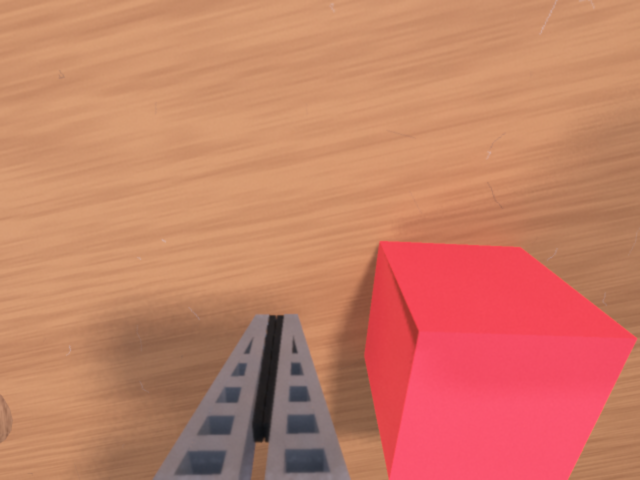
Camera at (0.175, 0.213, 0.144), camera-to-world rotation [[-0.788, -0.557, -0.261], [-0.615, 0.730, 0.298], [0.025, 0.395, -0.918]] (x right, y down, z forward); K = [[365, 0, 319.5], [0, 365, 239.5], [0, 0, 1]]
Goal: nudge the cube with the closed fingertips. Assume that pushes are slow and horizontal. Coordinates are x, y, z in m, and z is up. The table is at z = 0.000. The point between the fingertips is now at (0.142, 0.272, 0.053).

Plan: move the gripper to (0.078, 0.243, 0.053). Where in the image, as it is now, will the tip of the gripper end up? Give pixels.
(493, 362)

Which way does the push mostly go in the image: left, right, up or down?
right

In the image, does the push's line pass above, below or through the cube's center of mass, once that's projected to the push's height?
Above it

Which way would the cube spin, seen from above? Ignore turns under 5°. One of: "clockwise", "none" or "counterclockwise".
clockwise
